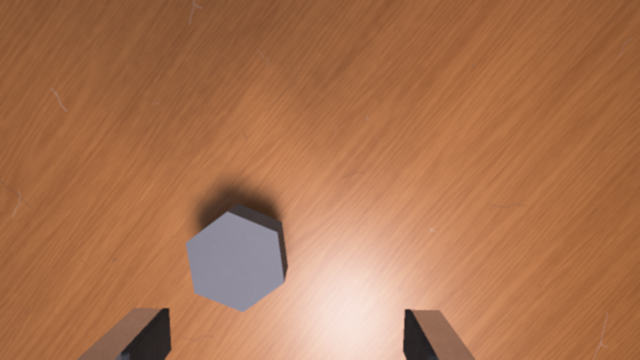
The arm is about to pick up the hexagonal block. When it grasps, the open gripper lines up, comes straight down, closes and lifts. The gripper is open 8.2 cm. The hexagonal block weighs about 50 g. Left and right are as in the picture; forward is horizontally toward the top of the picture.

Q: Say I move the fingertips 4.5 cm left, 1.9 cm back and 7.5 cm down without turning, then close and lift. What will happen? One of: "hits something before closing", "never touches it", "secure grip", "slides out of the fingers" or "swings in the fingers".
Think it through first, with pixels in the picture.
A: Open fingertips: (156, 283) and (292, 283)
Their height above the table: 1.6 cm
Way in: clear.
The fingers overlap it by 0.7 cm from their tips.
Width at the pads: 5.2 cm
Once gripped, the pads press on it head-on.
Weight: about 50 g
Center of mass: (240, 255), 1.6 cm horizontally from the middle of where it's gripped
The pads can hold that.
Answer: secure grip

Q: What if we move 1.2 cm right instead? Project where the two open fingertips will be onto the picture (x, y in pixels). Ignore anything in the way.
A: (206, 328) and (437, 329)

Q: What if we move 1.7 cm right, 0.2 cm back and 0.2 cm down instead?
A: (220, 329) and (446, 330)

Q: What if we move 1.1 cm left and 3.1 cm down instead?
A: (178, 287) and (359, 288)

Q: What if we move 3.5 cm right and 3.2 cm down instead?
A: (280, 285) and (458, 286)

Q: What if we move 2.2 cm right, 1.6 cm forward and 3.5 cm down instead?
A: (252, 250) and (430, 252)

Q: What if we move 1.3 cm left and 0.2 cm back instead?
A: (135, 334) and (367, 335)
